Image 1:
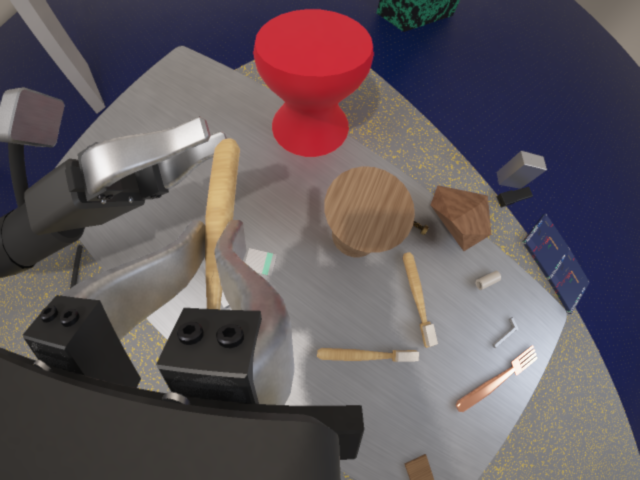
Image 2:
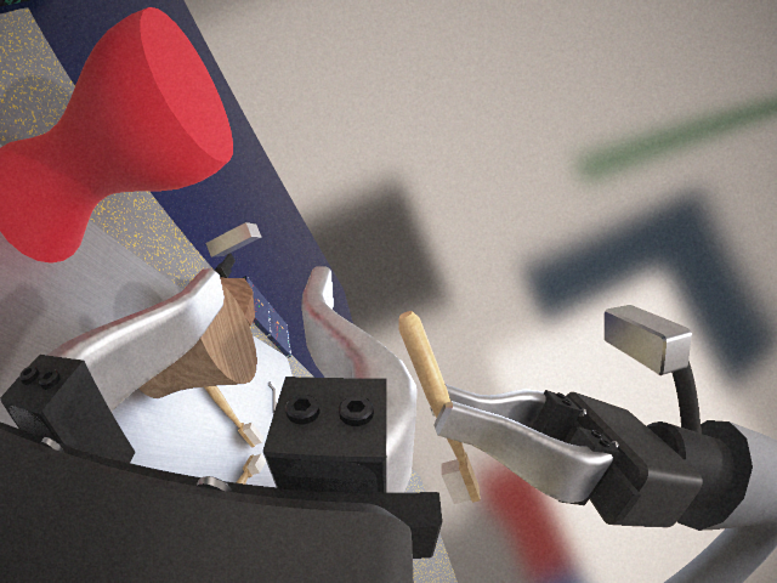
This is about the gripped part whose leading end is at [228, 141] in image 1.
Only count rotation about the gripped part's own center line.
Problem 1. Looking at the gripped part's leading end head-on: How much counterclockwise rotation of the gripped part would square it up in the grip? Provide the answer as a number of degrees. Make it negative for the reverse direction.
8
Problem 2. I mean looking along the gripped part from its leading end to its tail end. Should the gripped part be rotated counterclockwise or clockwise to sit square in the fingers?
Counterclockwise
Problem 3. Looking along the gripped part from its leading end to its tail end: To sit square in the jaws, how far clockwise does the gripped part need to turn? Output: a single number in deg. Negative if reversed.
-8
